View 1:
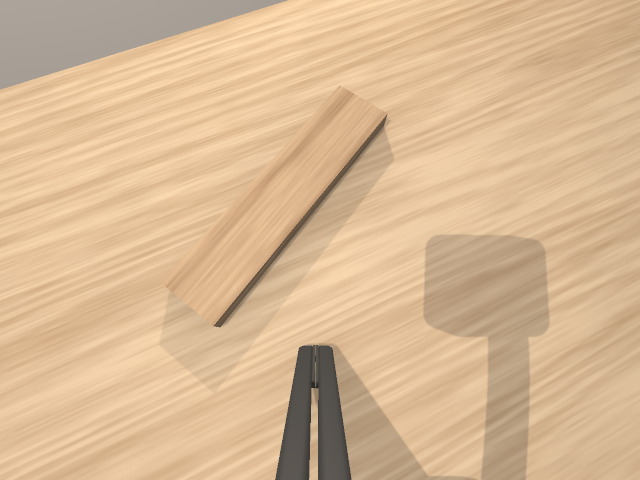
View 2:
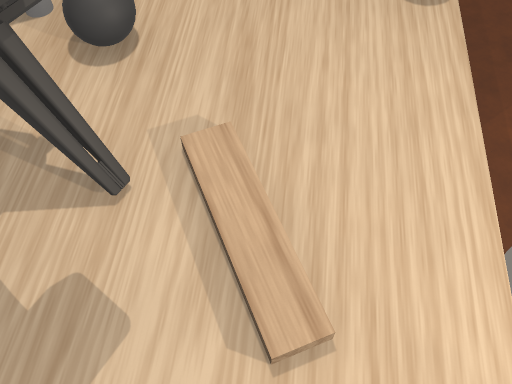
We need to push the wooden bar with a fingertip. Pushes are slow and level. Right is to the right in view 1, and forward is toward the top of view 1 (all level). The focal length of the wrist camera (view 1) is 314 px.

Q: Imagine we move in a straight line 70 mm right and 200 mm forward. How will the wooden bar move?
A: It slides along with almost no turn.
